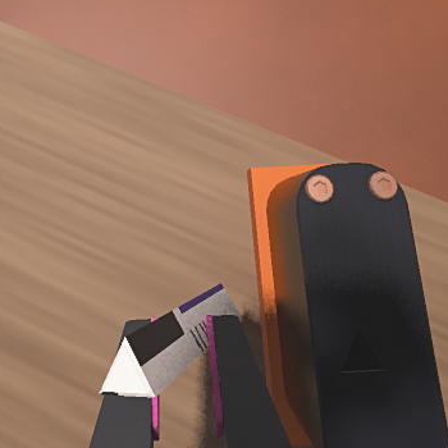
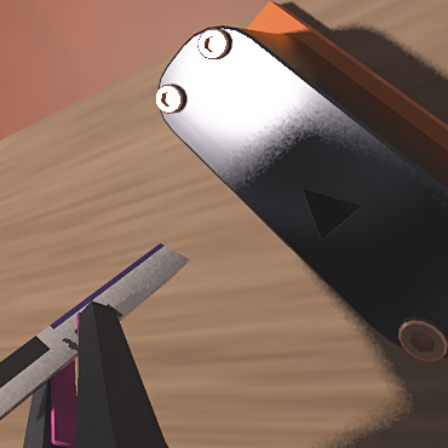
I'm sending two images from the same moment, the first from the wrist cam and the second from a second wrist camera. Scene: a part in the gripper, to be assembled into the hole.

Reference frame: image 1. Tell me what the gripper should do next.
Tilt the part's back end 18 deg to the right, pivoting on its tip. Shift the part 28.9 mm to the right and 10.3 mm toward the bottom of the picture. Then push it straight in.
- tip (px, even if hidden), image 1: [223, 304]
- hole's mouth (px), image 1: [362, 356]
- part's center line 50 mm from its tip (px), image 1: [133, 370]
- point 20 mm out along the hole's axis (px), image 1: [402, 386]
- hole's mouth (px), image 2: [327, 212]
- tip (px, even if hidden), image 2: [175, 258]
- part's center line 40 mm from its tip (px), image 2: [21, 382]
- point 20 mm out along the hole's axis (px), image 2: [300, 246]
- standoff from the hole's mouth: 2.3 mm
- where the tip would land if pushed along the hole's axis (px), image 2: [180, 254]
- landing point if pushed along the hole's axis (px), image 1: [222, 302]
